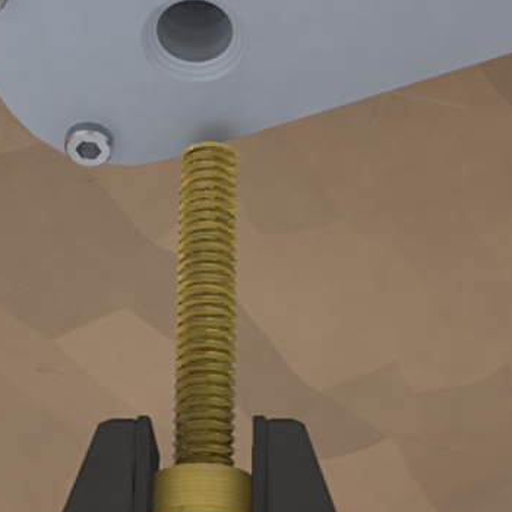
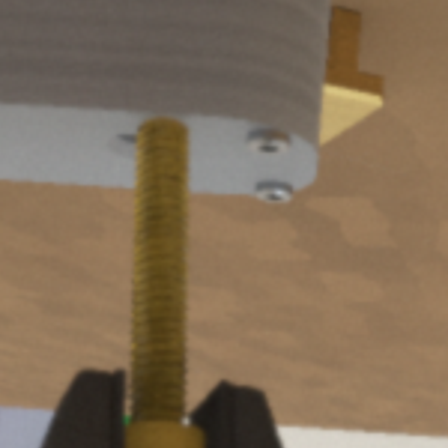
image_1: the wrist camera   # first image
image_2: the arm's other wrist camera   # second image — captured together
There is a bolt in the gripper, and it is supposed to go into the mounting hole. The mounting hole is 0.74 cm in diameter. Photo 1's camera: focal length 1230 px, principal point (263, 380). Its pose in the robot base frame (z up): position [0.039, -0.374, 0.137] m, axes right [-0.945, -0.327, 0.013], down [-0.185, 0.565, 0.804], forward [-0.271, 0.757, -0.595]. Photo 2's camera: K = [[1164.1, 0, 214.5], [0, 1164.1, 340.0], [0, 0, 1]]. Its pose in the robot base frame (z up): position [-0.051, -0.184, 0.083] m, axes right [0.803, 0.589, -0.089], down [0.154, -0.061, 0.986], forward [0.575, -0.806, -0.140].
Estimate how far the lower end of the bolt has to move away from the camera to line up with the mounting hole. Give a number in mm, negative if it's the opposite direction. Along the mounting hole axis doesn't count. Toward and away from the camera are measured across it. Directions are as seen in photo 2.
13.0

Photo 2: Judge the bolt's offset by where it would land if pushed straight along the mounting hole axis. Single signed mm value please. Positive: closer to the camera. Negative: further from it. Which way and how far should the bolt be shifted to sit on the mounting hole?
-13.0

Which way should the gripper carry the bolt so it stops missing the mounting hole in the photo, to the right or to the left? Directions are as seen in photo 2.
It should carry it to the left.

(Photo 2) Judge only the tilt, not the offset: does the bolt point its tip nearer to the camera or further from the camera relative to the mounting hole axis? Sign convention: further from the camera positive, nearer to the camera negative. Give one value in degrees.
14

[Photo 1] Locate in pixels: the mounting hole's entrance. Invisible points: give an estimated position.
(194, 40)

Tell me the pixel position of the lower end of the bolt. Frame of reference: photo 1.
(209, 155)

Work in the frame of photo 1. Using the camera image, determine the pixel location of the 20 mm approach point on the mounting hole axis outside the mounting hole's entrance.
(189, 189)

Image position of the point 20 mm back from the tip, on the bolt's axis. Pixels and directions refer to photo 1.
(205, 332)

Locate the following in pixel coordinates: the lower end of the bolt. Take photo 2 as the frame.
(163, 130)

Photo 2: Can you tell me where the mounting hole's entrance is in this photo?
(145, 147)

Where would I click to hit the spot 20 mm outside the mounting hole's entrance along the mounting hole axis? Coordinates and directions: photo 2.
(128, 310)

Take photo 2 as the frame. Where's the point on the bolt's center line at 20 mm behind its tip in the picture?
(160, 297)

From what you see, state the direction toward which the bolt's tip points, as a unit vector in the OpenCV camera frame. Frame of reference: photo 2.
[0.00, -0.93, 0.37]

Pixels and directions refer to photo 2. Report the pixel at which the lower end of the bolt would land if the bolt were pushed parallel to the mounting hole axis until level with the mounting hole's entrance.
(164, 114)

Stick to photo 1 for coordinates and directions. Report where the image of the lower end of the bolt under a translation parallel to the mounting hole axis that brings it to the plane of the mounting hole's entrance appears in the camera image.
(209, 143)
